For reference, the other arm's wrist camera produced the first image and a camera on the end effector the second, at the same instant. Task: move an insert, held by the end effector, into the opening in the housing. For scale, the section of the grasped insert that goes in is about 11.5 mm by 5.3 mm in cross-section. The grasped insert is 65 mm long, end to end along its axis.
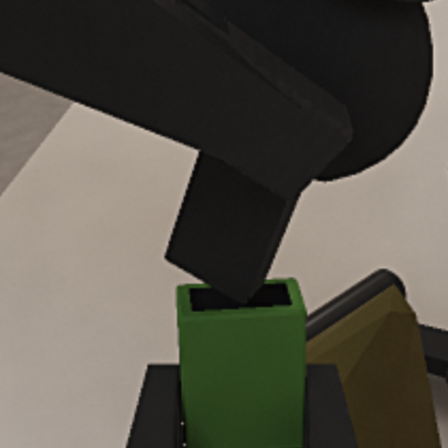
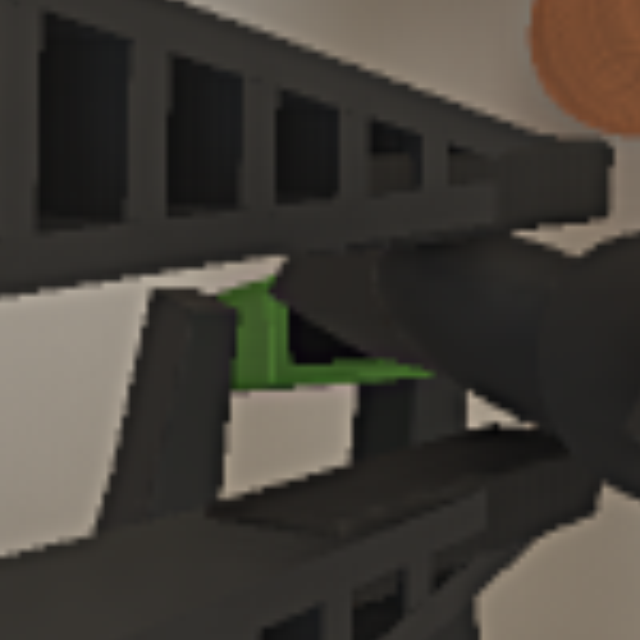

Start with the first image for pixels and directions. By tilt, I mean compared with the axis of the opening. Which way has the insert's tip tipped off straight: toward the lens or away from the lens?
Away from the lens, by 10.2°.
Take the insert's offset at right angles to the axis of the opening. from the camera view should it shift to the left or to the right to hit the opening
to the right
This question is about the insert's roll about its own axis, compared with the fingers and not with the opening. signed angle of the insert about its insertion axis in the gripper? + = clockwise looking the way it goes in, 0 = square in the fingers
+30.6°
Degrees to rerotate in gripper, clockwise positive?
-30.6°
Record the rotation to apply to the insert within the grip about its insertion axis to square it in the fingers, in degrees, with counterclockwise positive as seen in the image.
+30.6°
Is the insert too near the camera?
No
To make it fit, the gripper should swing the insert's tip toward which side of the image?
Right
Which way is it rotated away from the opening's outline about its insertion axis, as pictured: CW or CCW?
CW
